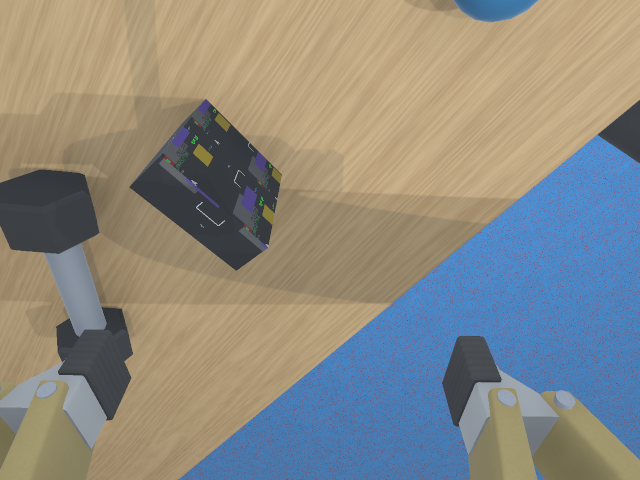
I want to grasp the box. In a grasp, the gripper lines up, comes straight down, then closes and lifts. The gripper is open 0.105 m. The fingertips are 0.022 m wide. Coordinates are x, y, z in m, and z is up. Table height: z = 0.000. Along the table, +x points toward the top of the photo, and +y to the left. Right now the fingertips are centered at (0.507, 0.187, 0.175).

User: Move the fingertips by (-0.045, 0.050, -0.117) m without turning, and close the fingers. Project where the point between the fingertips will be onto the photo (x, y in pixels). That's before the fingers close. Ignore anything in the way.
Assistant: (224, 248)

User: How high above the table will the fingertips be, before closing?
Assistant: 0.058 m

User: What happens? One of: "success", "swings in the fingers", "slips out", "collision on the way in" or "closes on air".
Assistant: slips out

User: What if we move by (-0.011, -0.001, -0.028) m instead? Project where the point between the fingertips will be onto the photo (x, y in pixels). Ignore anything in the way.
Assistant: (295, 317)

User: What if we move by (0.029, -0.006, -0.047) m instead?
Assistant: (308, 205)
